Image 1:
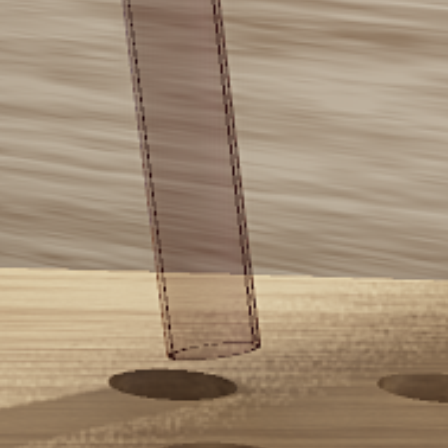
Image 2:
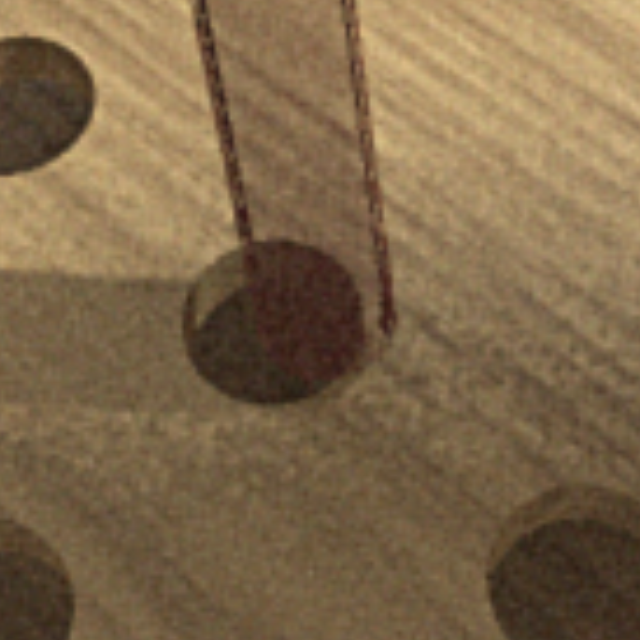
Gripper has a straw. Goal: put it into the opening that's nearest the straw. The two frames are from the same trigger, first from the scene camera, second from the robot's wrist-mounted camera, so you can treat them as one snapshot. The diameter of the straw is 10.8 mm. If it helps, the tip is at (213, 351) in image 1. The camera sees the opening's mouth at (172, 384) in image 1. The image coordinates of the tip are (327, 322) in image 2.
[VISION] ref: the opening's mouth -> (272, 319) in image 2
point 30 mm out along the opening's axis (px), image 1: (187, 117)
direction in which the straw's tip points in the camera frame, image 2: [0.11, 0.75, 0.65]
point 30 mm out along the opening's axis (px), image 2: (242, 114)
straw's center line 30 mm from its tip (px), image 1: (181, 85)

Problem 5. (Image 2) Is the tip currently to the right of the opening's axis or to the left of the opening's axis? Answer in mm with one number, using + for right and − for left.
4

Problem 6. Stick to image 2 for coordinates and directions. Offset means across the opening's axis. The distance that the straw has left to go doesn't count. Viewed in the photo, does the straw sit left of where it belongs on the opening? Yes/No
No

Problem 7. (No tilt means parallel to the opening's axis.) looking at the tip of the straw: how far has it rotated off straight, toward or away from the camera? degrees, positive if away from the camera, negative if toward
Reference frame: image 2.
-11°
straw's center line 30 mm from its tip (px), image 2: (281, 48)
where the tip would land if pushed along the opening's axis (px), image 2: (329, 343)

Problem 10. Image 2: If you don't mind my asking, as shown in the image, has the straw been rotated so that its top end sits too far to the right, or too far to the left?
Its top end sits 2° too far to the left.

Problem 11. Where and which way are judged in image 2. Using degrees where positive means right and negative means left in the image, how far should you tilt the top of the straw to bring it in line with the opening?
2°
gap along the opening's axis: 4 mm
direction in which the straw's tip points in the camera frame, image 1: [0.10, 0.98, 0.16]
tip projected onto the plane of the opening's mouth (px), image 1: (212, 381)
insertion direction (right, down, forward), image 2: [0.05, 0.63, 0.78]

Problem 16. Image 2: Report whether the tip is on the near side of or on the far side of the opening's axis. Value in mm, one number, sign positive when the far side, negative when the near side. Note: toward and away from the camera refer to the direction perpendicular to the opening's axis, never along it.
-3

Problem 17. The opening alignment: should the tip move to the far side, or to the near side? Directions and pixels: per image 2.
far side
